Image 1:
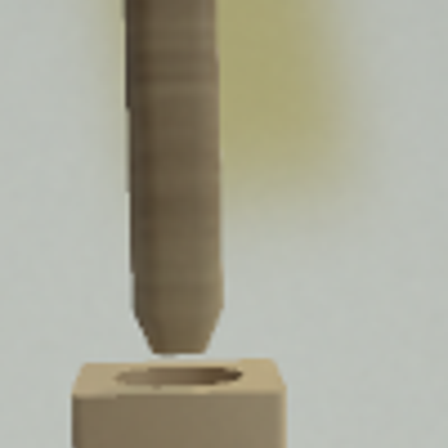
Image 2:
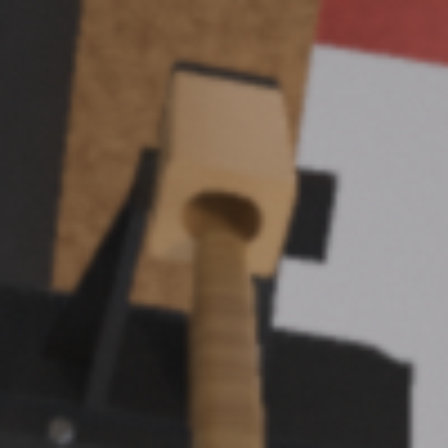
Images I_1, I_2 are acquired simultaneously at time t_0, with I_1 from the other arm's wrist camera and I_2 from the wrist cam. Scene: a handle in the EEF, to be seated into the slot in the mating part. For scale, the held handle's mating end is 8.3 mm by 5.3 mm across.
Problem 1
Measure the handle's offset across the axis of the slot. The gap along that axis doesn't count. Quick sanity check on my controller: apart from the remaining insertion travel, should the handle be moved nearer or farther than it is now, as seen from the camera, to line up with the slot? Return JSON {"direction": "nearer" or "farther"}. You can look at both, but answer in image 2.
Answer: {"direction": "nearer"}
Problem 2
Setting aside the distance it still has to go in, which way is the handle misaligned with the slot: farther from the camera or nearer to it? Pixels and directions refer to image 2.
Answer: Farther
